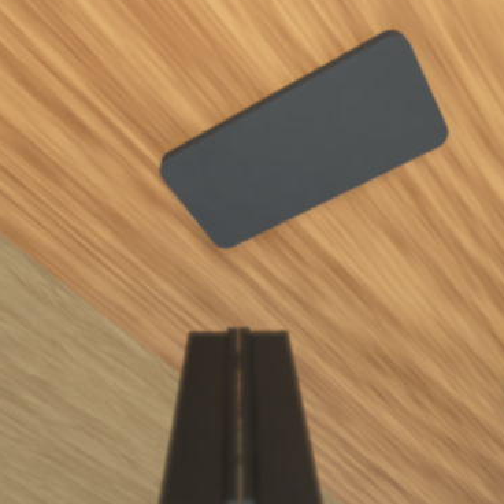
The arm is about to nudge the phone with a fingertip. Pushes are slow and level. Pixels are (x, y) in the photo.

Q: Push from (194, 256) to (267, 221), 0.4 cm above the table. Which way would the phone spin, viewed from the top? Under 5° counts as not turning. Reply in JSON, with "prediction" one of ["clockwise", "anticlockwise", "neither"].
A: {"prediction": "anticlockwise"}
